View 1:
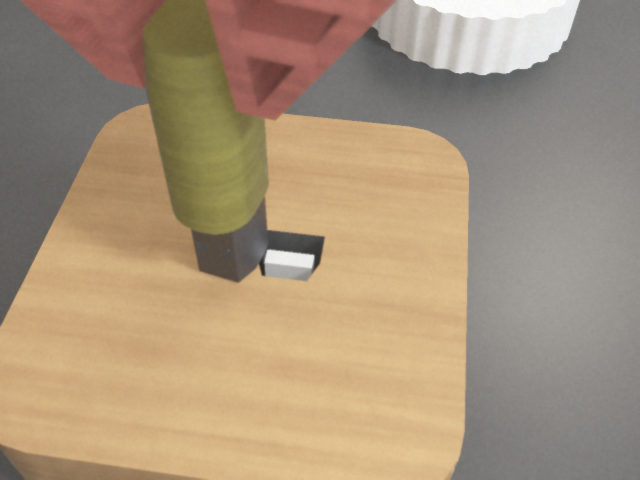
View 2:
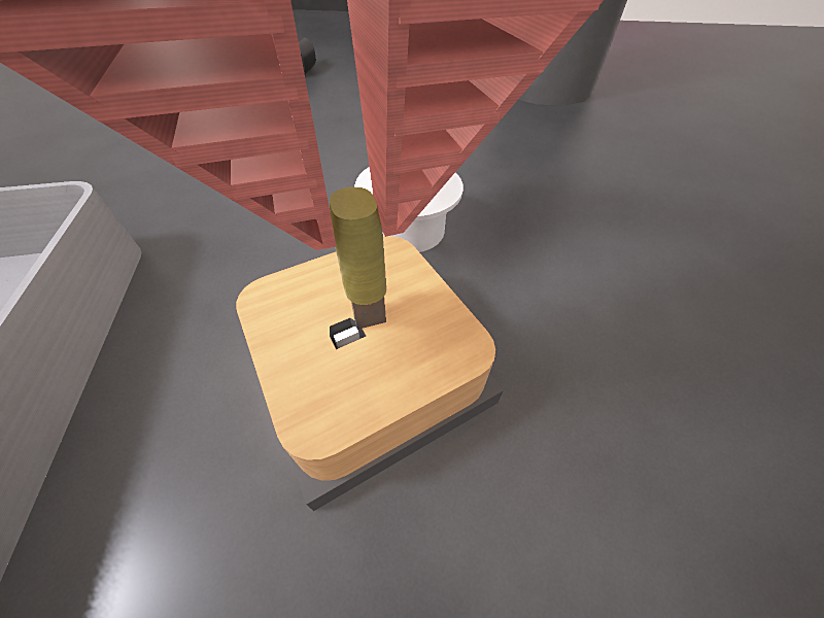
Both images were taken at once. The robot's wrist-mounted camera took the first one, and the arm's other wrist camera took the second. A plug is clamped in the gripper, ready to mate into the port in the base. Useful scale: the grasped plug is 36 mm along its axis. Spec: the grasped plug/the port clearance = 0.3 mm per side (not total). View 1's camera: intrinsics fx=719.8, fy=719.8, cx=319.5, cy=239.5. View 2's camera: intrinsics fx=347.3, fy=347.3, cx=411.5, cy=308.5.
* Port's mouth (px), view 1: [289, 255]
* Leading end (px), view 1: [230, 257]
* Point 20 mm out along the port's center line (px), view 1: [285, 145]
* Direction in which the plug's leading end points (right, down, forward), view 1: [-0.01, 0.64, 0.77]
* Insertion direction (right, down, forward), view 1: [-0.01, 0.64, 0.77]
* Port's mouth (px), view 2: [345, 332]
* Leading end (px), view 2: [368, 316]
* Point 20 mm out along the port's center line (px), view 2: [333, 279]
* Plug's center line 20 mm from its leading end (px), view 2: [361, 263]
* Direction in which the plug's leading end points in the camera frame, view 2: [-0.01, 0.64, 0.77]
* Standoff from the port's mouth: 0.2 mm
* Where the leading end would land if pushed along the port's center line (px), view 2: [368, 316]
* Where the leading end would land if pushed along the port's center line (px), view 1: [230, 258]
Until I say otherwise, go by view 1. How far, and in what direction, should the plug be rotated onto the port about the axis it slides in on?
11 degrees counterclockwise
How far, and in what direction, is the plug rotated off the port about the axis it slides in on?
11 degrees clockwise
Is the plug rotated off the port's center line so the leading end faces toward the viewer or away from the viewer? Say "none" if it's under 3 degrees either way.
none
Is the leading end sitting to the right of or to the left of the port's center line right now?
Left
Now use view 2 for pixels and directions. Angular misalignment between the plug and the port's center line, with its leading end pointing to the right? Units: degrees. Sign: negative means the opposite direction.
0
